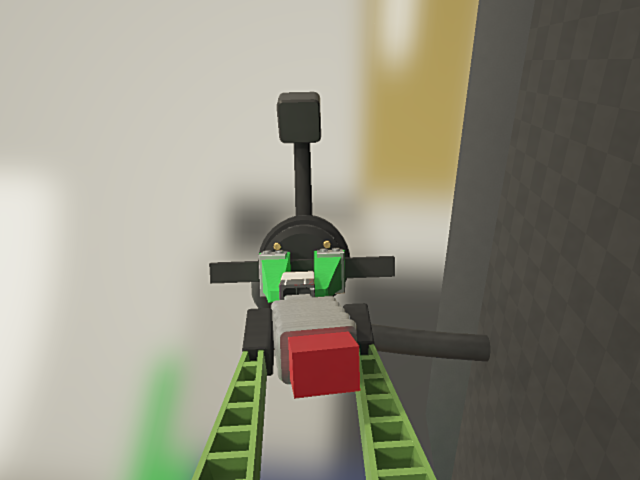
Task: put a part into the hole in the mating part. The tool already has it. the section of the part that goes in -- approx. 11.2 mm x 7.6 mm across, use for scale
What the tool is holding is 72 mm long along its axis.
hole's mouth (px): (297, 297)
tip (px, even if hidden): (297, 303)
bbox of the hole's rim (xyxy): [282, 287, 311, 307]
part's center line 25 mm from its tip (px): (304, 319)
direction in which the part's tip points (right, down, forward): [-0.18, -0.09, 0.98]
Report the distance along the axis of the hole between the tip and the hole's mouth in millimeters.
Can't tell exactly when looking along the axis: roughly 7 to 28 mm. A side view would settle it.
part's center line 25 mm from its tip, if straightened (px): (296, 320)
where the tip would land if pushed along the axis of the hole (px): (298, 294)
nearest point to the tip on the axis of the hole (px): (296, 307)
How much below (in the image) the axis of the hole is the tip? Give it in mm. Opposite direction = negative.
-1.5
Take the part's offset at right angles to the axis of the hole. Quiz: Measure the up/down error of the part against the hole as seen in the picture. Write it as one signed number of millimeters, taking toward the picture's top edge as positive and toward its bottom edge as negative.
+1.5 mm
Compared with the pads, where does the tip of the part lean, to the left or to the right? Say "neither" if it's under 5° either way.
left
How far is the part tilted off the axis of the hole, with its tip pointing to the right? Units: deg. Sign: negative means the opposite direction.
-7
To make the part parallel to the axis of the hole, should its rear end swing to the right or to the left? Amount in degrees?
7° left
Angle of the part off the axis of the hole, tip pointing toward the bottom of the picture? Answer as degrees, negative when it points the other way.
0
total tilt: 7°
